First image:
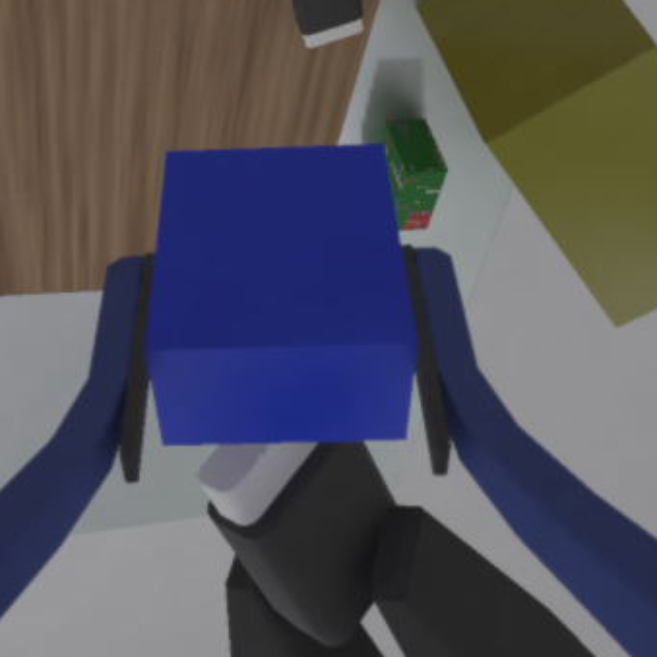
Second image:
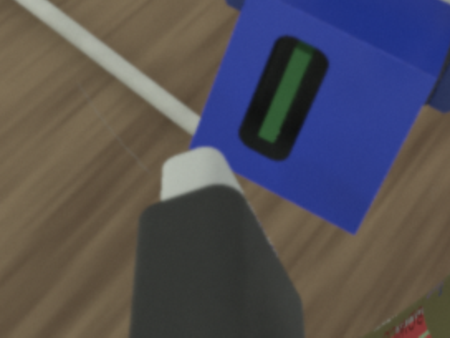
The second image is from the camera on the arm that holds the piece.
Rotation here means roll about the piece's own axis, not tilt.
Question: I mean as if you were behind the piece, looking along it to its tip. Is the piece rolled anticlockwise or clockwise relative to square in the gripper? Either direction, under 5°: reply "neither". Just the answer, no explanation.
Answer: Anticlockwise
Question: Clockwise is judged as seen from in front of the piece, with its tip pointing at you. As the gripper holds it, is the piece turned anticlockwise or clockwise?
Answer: Clockwise
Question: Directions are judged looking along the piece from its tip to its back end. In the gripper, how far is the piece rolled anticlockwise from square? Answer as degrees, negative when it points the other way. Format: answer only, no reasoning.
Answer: -23
